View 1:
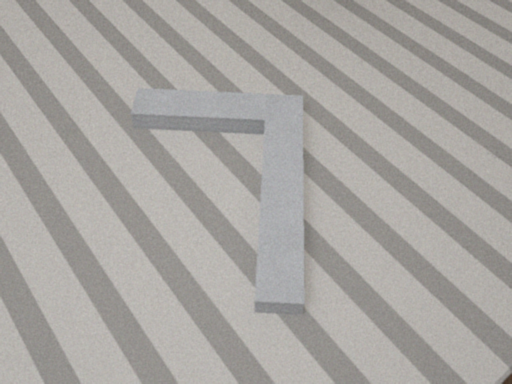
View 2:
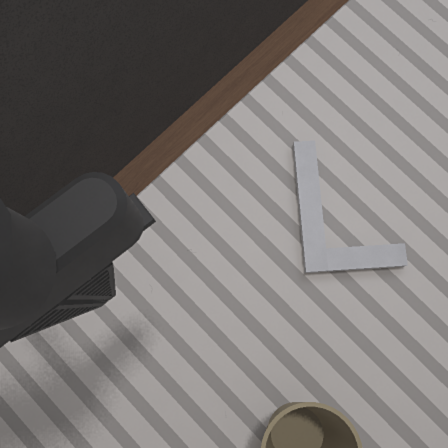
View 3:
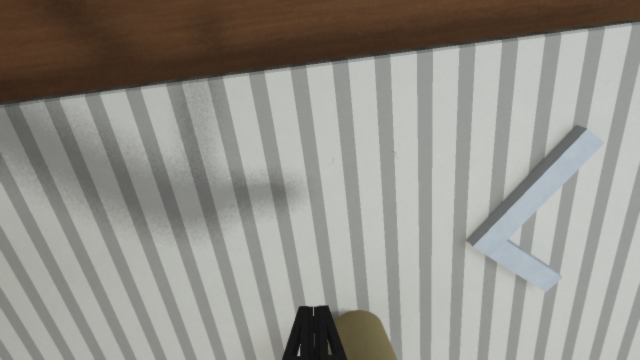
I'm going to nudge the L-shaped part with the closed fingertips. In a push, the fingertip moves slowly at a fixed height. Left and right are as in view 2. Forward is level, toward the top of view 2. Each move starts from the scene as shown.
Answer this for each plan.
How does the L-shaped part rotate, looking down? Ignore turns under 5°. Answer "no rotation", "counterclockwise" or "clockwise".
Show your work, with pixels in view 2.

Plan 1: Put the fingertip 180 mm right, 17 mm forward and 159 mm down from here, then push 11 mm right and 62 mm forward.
Center of mass: (329, 224)
Path: (321, 289) to (330, 228)
The line of the push goes through the center of mass.
That leaves almost no lever to turn it.
Answer: no rotation

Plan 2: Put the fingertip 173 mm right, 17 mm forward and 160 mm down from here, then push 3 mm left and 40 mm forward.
Center of mass: (329, 224)
Path: (313, 289) to (309, 249)
Looking along the push, its line passes 24 mm left of the center of mass.
Pushing on the left turns it clockwise.
Answer: clockwise

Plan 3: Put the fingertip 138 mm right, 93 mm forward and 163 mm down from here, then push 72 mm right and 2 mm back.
Center of mass: (329, 224)
Path: (277, 215) to (346, 217)
Looking along the push, its line passes 8 mm left of the center of mass.
Pushing on the left turns it clockwise.
Answer: clockwise

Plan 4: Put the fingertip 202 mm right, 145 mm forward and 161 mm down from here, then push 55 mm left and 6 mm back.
Center of mass: (329, 224)
Path: (336, 166) to (284, 172)
Looking along the push, its line passes 61 mm right of the center of mass.
Pushing on the right turns it counterclockwise.
Answer: counterclockwise

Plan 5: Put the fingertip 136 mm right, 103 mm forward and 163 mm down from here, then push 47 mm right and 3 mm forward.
Center of mass: (329, 224)
Path: (275, 206) to (319, 203)
Looking along the push, its line passes 24 mm left of the center of mass.
Pushing on the left turns it clockwise.
Answer: clockwise

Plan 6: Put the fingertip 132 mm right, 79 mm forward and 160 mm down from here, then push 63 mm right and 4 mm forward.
Center of mass: (329, 224)
Path: (271, 228) to (333, 224)
The line of the push goes through the center of mass.
That leaves almost no lever to turn it.
Answer: no rotation

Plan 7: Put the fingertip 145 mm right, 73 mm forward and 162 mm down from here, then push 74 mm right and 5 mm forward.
Center of mass: (329, 224)
Path: (284, 234) to (356, 229)
Looking along the push, its line passes 7 mm right of the center of mass.
Pushing on the right turns it counterclockwise.
Answer: counterclockwise

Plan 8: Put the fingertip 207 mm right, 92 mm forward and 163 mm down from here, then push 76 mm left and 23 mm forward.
Center of mass: (329, 224)
Path: (343, 216) to (269, 194)
Looking along the push, its line passes 13 mm right of the center of mass.
Pushing on the right turns it counterclockwise.
Answer: counterclockwise
